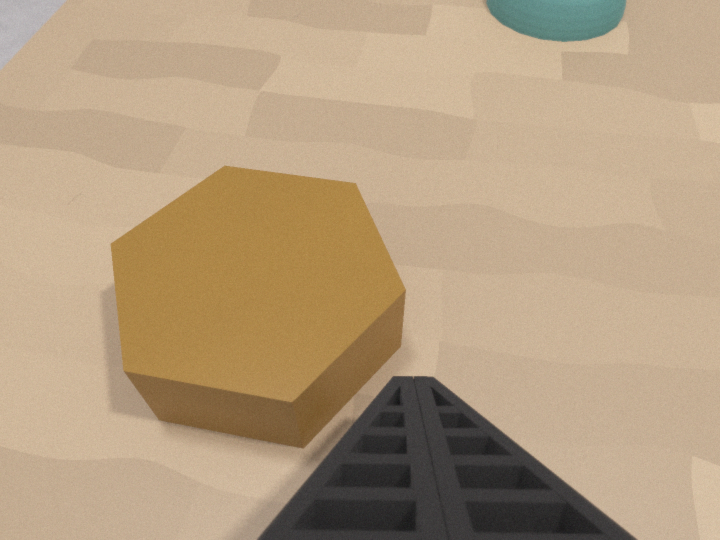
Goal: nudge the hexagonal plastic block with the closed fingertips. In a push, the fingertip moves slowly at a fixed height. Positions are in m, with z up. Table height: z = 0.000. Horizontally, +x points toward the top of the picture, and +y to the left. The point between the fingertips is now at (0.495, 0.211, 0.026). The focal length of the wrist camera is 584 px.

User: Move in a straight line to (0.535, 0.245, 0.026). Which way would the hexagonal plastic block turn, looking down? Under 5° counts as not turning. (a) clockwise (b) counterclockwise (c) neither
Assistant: b

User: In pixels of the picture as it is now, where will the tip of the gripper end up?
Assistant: (287, 271)
